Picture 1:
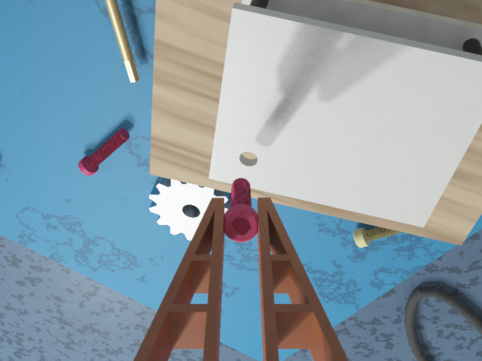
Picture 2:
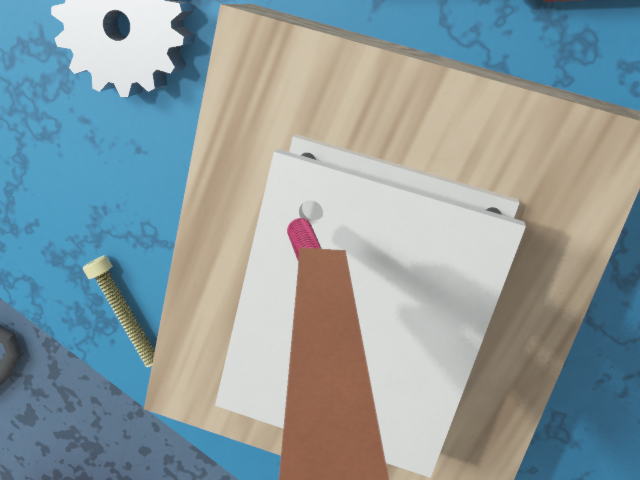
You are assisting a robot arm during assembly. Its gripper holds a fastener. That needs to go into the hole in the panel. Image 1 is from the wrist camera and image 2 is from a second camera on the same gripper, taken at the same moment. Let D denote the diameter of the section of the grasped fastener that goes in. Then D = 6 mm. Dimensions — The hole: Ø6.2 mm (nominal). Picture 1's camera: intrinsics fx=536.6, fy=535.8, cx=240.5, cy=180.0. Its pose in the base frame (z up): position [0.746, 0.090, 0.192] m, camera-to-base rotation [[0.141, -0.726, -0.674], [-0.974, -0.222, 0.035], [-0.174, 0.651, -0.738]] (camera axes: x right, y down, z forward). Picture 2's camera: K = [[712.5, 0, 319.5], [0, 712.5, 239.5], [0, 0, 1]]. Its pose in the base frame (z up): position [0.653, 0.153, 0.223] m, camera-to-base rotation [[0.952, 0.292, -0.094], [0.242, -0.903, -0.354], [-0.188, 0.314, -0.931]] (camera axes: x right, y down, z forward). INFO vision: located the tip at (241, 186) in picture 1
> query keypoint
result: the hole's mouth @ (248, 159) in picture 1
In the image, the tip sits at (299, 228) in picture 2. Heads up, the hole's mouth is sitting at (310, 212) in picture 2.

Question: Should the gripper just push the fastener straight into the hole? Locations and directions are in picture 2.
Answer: Not yet. Swing the fastener's back end 23° left and 12° up in the image, pivoting on its tip. Then guide it straight in.

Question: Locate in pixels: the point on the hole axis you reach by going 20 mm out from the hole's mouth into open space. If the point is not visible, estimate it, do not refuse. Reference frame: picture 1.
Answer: (237, 199)

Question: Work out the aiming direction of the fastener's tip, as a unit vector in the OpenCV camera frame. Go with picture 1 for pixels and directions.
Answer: [0.00, -0.29, 0.96]

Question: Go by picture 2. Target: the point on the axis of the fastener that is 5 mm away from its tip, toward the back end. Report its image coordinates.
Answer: (303, 239)

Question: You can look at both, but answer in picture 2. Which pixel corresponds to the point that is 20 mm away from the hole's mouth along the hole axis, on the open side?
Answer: (293, 237)

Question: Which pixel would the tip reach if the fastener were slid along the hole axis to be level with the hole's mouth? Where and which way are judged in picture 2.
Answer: (310, 212)

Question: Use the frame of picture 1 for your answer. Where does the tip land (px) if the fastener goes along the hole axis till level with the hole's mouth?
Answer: (248, 159)
